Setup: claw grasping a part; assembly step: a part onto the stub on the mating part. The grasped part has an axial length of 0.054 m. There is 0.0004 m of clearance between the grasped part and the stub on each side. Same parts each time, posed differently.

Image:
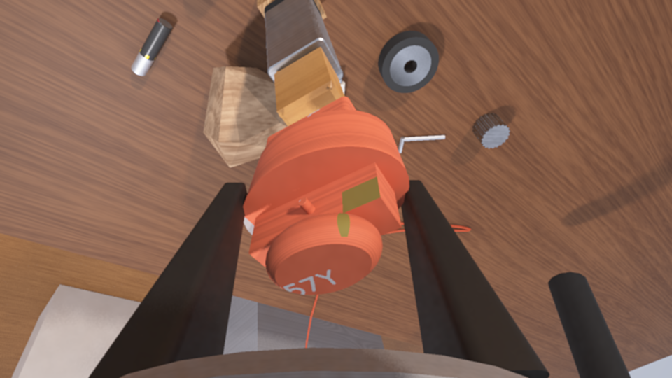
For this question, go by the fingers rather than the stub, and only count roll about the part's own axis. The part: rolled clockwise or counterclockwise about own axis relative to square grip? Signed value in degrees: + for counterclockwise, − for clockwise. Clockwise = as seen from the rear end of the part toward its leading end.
+30
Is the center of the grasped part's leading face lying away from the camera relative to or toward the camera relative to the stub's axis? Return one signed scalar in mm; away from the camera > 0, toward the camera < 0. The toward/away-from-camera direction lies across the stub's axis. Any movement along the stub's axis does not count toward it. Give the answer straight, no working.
-3
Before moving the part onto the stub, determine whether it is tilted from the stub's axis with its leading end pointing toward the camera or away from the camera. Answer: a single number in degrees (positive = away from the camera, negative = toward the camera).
+3
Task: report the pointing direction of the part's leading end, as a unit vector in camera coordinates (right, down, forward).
[-0.02, -0.67, 0.75]

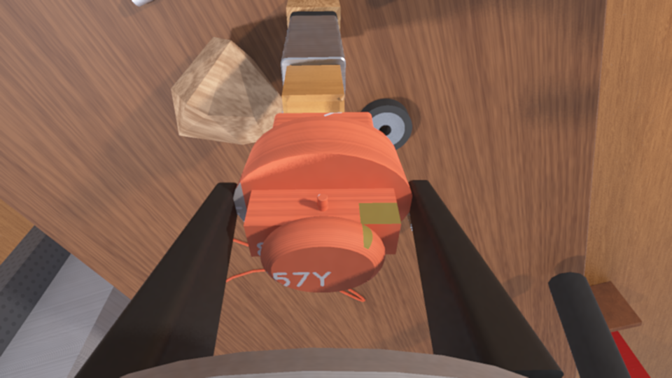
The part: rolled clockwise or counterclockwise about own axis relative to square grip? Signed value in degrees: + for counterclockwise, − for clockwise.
0
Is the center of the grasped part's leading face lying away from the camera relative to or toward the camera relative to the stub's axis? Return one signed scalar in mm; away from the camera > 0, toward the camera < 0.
-2
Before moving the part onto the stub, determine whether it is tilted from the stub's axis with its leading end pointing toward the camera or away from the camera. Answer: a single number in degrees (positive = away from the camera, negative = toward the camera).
-3
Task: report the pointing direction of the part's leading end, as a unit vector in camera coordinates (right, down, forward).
[-0.02, -0.67, 0.75]

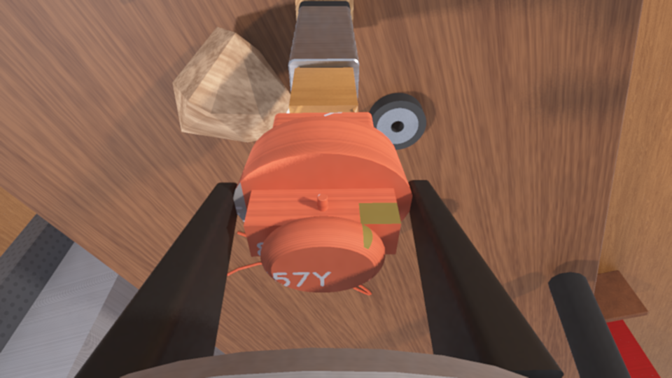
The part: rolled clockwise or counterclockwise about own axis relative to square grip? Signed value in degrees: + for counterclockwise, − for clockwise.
0
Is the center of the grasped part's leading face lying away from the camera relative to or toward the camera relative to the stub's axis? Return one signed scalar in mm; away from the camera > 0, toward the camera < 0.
0
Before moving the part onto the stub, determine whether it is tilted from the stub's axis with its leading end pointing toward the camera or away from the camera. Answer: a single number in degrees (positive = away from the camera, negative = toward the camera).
0
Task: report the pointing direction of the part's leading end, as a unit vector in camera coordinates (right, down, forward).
[-0.02, -0.67, 0.75]

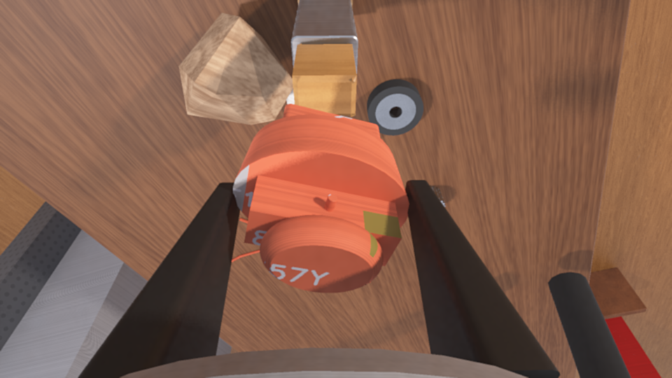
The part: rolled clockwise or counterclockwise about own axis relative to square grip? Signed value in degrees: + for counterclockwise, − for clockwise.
-16
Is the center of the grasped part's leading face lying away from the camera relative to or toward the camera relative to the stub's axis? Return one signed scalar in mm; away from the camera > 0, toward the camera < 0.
+4
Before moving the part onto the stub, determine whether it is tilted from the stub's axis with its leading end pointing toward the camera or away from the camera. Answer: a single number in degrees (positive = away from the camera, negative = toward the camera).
0
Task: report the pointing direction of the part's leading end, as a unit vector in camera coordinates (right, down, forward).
[-0.01, -0.66, 0.75]

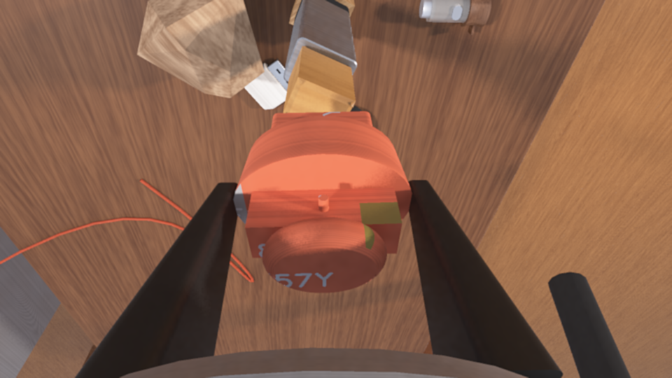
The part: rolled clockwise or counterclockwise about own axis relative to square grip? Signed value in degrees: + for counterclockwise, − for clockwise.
0
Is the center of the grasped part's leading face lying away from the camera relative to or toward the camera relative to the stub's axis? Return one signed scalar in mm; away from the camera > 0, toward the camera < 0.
-1
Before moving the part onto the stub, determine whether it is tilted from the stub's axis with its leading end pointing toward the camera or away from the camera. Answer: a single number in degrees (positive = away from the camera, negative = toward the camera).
-1
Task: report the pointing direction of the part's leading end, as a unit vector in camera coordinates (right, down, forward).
[-0.04, -0.67, 0.74]

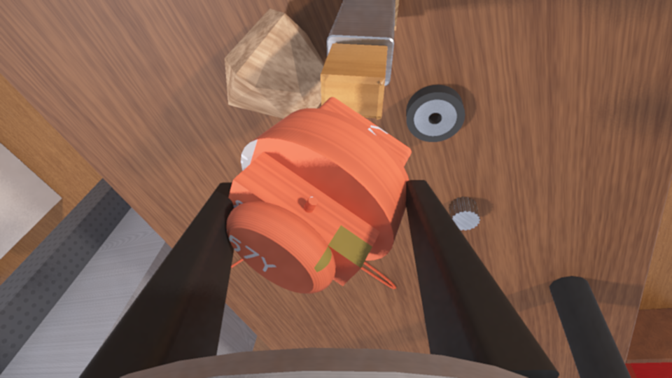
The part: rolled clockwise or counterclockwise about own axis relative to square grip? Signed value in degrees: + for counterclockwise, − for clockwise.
-24
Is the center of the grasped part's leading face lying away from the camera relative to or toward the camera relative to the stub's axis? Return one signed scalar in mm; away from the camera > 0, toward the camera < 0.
+3
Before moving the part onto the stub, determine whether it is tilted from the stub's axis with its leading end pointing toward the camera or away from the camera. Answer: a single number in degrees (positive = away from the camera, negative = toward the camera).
-2
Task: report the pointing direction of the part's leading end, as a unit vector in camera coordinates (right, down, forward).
[0.43, -0.60, 0.67]

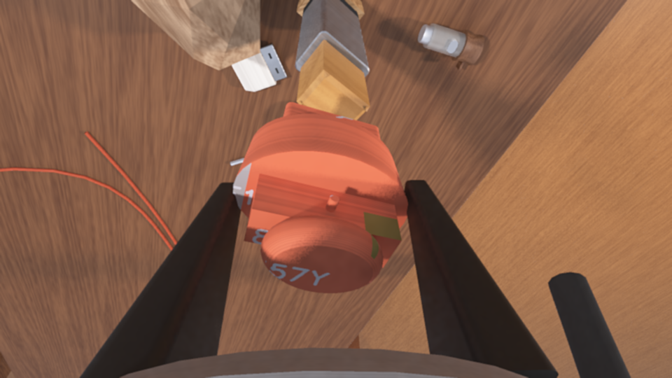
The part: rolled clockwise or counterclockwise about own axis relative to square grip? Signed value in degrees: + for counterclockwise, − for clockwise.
-18
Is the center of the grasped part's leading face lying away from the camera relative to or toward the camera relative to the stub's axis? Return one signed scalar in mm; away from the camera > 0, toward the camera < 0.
0
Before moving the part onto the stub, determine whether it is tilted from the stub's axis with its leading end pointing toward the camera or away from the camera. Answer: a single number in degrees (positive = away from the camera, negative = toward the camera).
0
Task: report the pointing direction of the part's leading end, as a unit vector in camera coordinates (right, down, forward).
[-0.02, -0.67, 0.75]

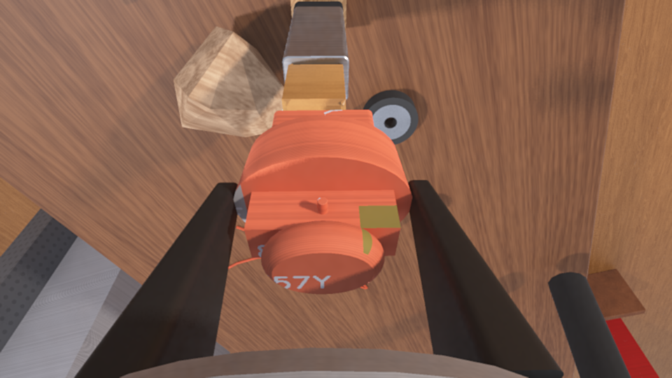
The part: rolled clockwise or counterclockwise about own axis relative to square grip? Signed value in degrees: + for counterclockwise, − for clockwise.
0
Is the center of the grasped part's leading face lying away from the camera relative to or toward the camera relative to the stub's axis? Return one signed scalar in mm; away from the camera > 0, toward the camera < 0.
-5
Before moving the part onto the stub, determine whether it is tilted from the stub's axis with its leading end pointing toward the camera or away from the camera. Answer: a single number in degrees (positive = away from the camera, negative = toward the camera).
-3
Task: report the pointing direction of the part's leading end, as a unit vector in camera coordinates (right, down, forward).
[-0.02, -0.71, 0.71]
